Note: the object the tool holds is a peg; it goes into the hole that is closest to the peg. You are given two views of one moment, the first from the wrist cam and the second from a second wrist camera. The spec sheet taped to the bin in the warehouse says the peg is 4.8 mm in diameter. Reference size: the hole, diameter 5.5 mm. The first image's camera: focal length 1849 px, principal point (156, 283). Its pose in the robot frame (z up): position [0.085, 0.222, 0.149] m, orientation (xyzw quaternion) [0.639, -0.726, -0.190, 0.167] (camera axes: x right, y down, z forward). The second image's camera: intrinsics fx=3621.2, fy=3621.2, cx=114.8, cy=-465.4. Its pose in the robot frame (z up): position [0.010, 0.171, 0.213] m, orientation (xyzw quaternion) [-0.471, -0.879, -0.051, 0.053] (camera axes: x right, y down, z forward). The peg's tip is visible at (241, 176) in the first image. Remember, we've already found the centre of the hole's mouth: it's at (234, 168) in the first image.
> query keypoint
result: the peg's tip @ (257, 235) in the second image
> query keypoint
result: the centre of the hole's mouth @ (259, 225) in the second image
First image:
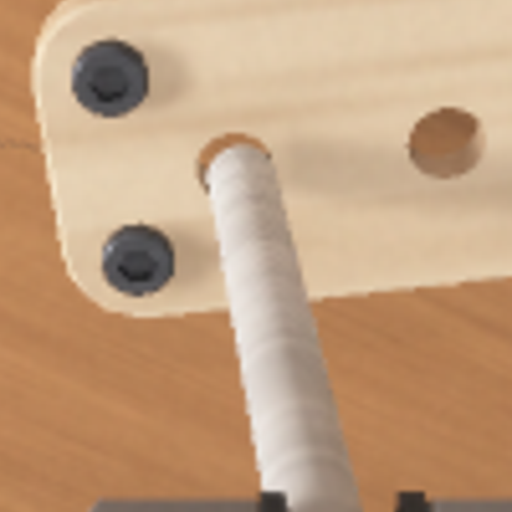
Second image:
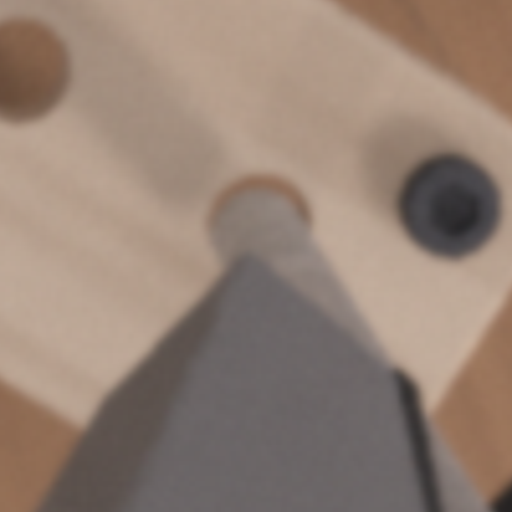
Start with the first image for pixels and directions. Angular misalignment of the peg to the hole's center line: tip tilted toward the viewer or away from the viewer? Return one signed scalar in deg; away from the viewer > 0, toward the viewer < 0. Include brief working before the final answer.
If it were straight, the peg would be seen about 26° from end-on
It's seen about 25° from end-on
Its tail end leans 26 - 25 = 1° toward the viewer, so its tip points away from the viewer
=> +1
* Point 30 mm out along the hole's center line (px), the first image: (254, 397)
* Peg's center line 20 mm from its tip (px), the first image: (271, 313)
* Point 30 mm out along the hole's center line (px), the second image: (385, 383)
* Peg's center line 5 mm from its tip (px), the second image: (269, 257)
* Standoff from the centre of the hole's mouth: 2.1 mm
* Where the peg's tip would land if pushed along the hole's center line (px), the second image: (249, 225)
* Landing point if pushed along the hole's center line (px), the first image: (240, 163)
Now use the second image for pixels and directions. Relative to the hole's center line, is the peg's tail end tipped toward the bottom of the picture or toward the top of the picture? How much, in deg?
Up, 1°
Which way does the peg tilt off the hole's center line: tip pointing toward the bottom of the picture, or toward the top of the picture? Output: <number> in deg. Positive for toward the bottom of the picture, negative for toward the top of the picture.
+1
